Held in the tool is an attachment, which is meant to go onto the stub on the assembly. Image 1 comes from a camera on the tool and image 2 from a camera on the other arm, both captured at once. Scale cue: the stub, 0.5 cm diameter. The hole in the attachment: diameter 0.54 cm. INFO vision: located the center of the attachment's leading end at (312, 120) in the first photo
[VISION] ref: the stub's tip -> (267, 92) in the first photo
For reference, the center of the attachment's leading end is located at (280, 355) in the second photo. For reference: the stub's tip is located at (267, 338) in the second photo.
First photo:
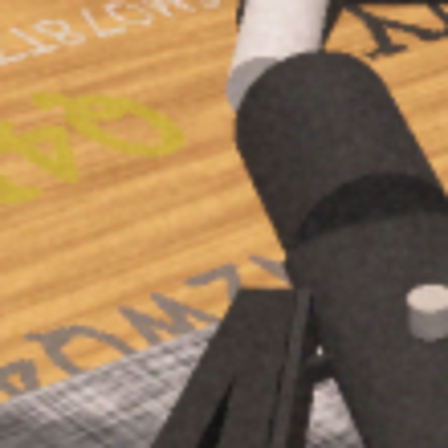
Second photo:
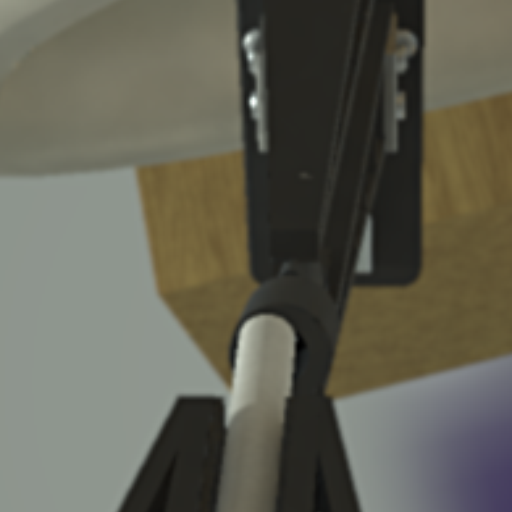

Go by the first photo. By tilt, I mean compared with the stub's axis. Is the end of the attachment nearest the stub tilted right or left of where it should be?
left

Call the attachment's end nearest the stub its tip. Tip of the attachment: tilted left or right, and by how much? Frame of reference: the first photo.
Left by 19°

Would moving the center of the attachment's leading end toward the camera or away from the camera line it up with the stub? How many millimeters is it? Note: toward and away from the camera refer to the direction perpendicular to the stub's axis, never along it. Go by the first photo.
0 mm

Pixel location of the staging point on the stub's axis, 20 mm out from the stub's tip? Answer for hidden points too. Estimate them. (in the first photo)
(229, 270)

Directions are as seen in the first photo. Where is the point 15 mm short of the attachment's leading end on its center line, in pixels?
(377, 246)

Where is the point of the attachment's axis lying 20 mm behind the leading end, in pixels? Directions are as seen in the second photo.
(293, 313)

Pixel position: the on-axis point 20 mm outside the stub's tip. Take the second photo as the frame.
(278, 236)

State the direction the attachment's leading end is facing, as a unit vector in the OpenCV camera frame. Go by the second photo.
[-0.01, 0.23, -0.97]

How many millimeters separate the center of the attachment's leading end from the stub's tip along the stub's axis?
2 mm

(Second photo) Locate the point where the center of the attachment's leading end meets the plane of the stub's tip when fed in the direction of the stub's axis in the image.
(279, 364)

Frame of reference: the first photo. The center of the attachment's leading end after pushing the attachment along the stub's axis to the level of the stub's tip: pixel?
(315, 106)
